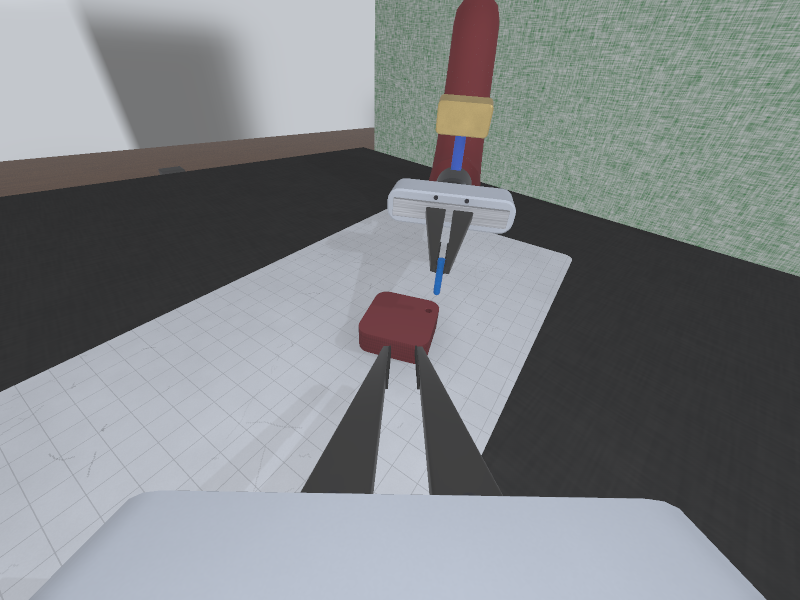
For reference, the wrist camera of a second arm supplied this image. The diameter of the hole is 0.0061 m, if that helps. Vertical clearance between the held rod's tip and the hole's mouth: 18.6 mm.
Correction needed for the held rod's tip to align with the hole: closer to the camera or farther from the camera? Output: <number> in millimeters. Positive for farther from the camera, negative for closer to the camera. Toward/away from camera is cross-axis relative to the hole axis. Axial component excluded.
0
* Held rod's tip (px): [436, 294]
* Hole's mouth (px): [428, 310]
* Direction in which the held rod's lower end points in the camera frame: [-0.05, 0.80, 0.60]
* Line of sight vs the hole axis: 51.9 deg
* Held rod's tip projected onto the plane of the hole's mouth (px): [433, 311]
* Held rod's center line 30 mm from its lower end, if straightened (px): [440, 264]
